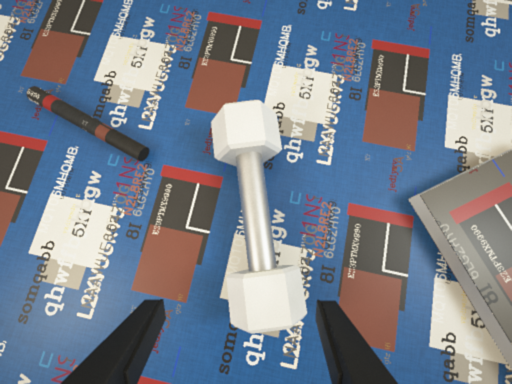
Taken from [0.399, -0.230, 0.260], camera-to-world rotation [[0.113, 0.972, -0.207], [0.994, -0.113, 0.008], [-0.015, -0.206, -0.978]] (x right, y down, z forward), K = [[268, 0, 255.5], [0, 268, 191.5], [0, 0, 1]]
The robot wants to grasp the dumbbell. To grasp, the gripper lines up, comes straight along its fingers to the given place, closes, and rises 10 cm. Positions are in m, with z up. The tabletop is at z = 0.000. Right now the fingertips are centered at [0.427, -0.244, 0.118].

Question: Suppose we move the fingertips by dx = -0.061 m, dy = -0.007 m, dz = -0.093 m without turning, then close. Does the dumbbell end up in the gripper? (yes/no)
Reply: yes
